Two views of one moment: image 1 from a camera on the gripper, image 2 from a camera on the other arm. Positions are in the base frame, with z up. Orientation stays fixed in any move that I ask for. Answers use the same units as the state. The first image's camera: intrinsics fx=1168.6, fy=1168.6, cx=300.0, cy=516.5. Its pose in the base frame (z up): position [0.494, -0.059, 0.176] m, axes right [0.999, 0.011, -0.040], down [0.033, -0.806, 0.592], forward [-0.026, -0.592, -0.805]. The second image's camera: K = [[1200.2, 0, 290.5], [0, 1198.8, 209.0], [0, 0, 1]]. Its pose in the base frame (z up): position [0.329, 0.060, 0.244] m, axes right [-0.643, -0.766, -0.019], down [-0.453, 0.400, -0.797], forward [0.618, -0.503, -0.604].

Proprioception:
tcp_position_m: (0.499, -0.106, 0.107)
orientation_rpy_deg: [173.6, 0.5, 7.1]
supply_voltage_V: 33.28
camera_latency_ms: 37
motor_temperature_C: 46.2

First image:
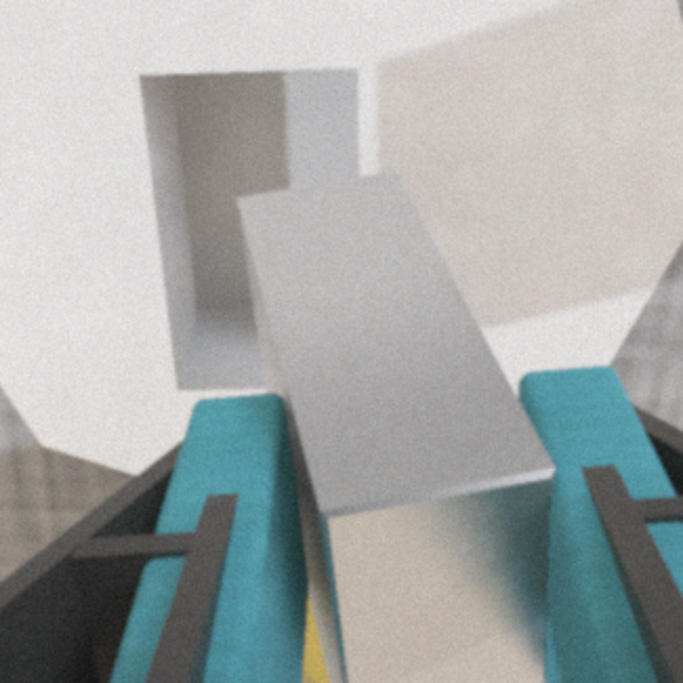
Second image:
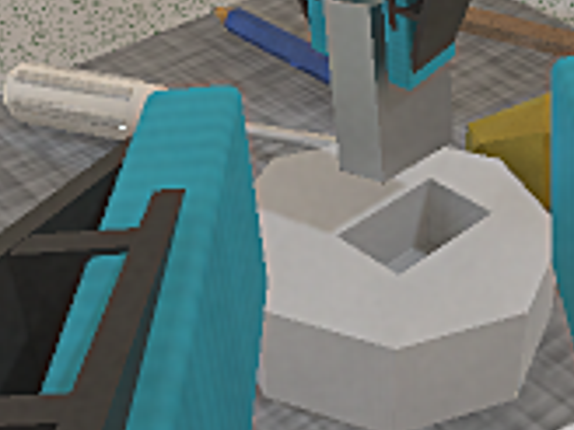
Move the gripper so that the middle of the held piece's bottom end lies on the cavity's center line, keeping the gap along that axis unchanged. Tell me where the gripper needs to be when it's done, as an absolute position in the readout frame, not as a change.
(0.492, -0.105, 0.107)
